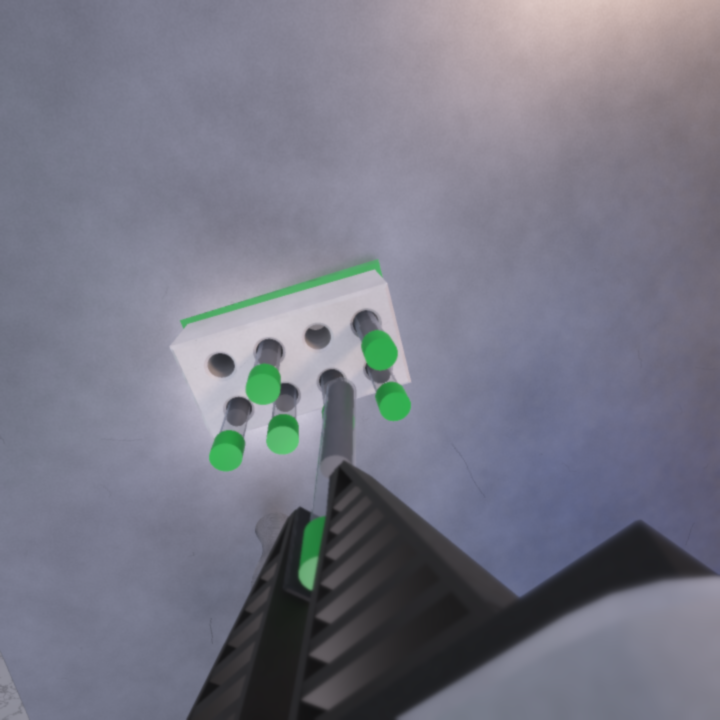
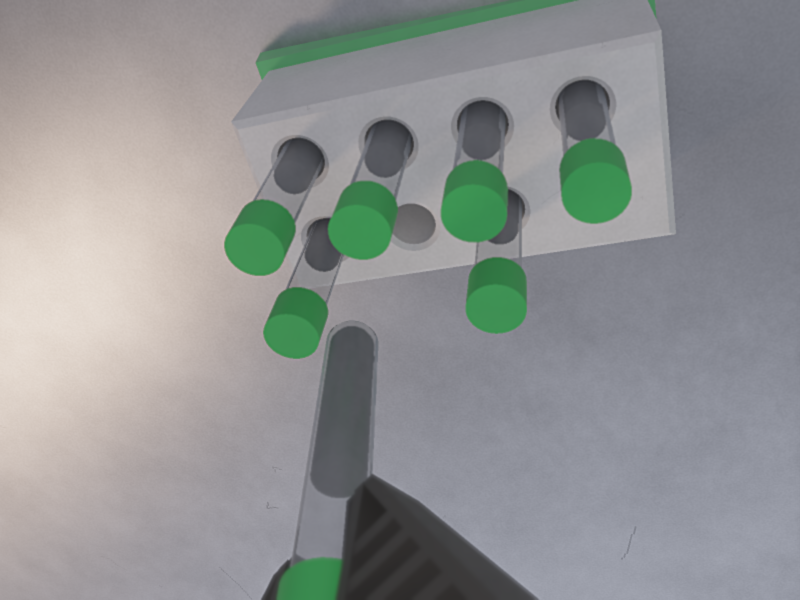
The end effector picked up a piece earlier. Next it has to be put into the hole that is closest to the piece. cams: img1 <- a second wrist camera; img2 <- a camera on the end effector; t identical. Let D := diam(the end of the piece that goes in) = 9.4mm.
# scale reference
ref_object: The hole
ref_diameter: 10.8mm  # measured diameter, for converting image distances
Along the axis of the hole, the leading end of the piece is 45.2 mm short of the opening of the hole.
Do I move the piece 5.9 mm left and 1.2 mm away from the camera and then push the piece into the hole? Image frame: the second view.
No. That move goes the wrong way. Tilt the piece's tail end 5 degrees left and 9 degrees away from the camera, pivoting on its tip. Move the piece 5.9 mm right and 1.2 mm away from the camera. Then slide it straight in.
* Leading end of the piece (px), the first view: (341, 389)
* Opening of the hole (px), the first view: (317, 337)
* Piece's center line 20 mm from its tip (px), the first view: (338, 427)
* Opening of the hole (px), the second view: (411, 226)
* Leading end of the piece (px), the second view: (352, 340)
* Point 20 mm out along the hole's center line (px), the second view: (400, 275)
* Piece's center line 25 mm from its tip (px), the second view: (343, 426)
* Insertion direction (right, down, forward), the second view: [0.13, -0.59, 0.80]
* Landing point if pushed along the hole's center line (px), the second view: (387, 215)
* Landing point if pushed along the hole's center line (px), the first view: (331, 343)
